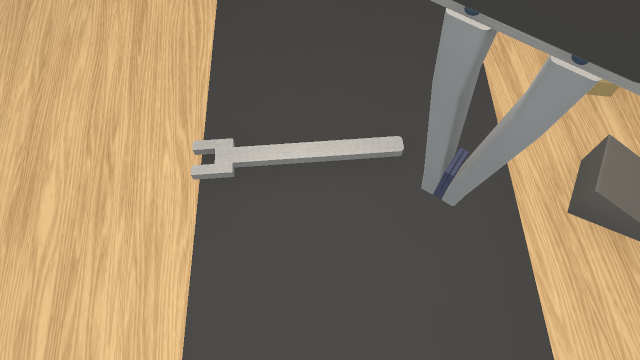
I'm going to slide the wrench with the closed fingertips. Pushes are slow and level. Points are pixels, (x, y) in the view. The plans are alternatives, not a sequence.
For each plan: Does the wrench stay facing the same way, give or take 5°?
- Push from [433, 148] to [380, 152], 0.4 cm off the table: Yes.
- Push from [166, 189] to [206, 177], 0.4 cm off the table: Yes.
